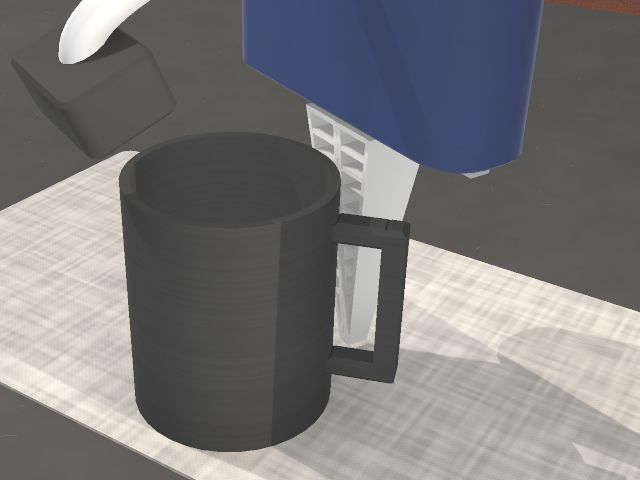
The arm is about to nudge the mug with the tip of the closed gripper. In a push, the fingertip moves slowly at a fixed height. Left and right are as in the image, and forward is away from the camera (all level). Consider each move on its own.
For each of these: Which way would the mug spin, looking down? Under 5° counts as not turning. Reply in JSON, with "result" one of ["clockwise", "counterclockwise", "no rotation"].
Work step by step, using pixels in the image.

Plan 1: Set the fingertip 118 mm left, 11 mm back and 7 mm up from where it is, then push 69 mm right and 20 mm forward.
Center of mass: (246, 304)
Path: (90, 331) to (248, 311)
Looking along the push, its line passes 40 mm left of the center of mass.
Pushing on the left turns it clockwise.
Answer: {"result": "clockwise"}

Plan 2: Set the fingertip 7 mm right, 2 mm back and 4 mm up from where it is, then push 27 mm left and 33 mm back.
Center of mass: (246, 304)
Path: (369, 335) to (309, 378)
Looking along the push, its line passes 22 mm left of the center of mass.
Pushing on the left turns it clockwise.
Answer: {"result": "clockwise"}
